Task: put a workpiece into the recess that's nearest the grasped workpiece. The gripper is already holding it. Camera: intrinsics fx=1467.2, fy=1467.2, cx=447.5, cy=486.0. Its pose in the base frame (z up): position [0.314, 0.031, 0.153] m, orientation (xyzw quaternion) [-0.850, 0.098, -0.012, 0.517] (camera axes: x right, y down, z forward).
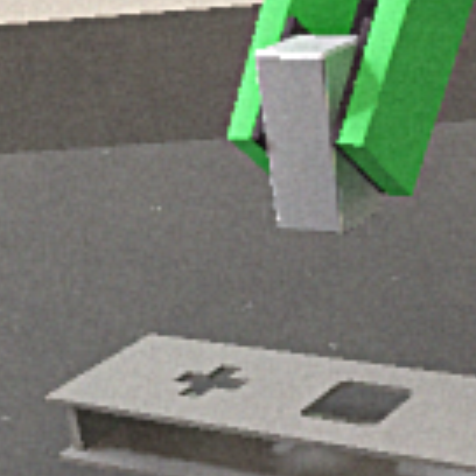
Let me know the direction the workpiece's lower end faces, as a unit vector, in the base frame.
[0.00, 0.00, -1.00]

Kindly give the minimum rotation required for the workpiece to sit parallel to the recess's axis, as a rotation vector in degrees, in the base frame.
[0, 0, 0]

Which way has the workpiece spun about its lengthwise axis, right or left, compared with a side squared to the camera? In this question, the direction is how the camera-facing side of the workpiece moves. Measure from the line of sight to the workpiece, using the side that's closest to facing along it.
left

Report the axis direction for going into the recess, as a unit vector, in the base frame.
[0.00, 0.00, -1.00]

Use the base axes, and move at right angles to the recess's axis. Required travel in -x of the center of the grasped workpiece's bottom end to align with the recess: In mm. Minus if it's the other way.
-1.2

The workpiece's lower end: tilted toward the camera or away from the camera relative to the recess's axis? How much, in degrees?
0°

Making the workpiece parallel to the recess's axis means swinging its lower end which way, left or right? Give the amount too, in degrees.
0°
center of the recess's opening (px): (358, 402)
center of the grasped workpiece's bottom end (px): (330, 221)
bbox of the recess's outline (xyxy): [295, 379, 419, 427]
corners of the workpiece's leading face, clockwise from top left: (282, 229), (319, 208), (378, 213), (342, 234)
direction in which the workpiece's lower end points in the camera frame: [0.08, 0.88, 0.46]
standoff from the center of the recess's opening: 42.7 mm
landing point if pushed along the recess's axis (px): (353, 403)
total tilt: 0°
